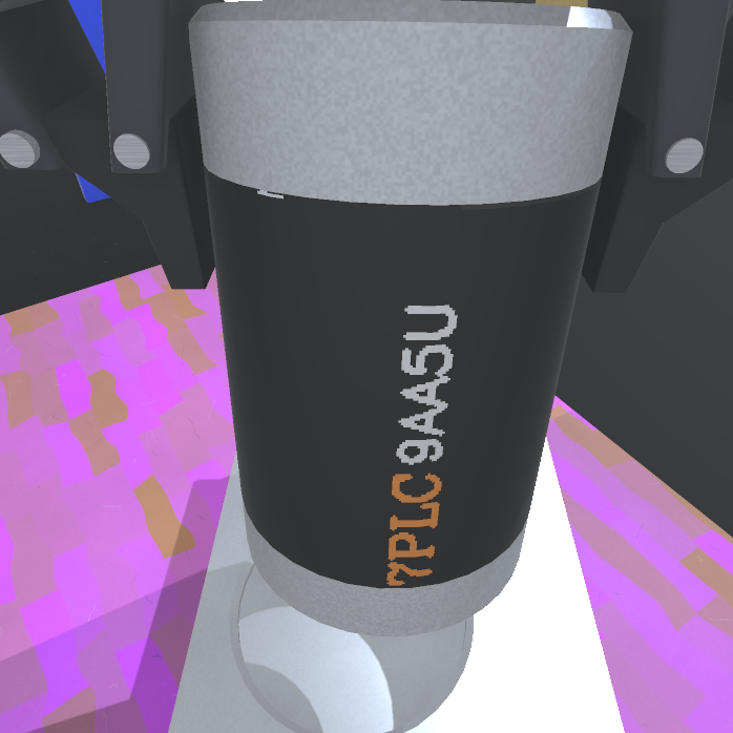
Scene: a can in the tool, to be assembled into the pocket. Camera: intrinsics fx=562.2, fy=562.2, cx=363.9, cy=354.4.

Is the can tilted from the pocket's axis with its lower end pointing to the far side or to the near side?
Near side
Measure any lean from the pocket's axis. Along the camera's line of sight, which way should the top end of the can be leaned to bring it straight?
Toward the camera
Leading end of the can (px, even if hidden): [383, 519]
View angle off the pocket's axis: 23°
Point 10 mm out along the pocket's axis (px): [352, 585]
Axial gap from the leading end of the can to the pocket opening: 42 mm
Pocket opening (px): [352, 601]
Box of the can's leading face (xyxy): [257, 442, 510, 633]
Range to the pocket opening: 17.3 cm
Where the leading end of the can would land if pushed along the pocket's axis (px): [378, 597]
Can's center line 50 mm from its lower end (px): [392, 325]
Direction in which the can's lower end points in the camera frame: [-0.02, 0.88, 0.48]
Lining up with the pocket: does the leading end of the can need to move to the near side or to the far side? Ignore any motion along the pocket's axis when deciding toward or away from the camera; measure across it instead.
Near side
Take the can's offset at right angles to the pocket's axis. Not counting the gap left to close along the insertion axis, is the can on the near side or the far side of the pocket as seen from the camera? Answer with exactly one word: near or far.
far
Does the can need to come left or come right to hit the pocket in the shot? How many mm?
Left, 7 mm
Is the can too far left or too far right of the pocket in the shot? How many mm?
Right, 7 mm
